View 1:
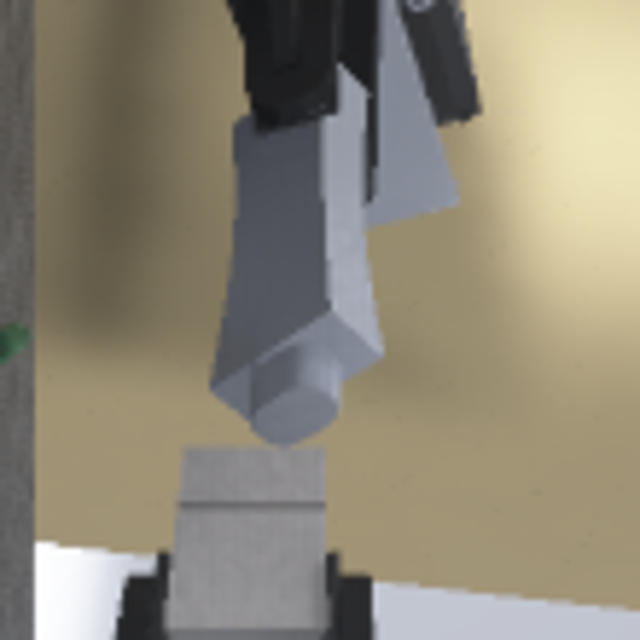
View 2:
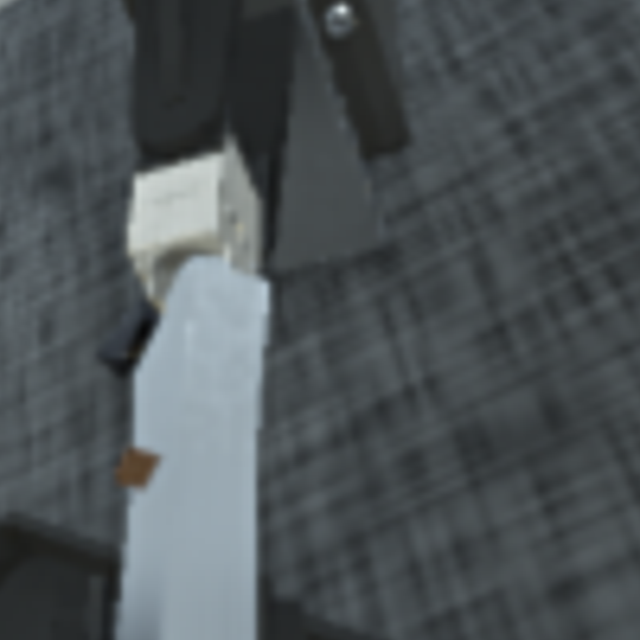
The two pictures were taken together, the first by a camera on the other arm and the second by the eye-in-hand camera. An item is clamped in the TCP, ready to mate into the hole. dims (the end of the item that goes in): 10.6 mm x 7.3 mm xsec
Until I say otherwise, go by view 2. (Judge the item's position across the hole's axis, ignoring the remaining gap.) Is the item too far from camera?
No
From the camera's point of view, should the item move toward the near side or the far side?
Toward the far side.
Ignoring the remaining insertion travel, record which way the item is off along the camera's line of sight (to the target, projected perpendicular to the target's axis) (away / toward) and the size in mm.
Toward, 5 mm
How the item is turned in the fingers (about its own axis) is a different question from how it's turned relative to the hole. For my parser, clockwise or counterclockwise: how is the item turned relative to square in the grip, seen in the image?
clockwise
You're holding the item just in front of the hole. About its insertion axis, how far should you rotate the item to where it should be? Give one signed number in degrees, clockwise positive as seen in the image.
-41°
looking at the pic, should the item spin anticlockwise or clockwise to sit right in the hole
anticlockwise
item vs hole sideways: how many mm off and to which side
1 mm, right
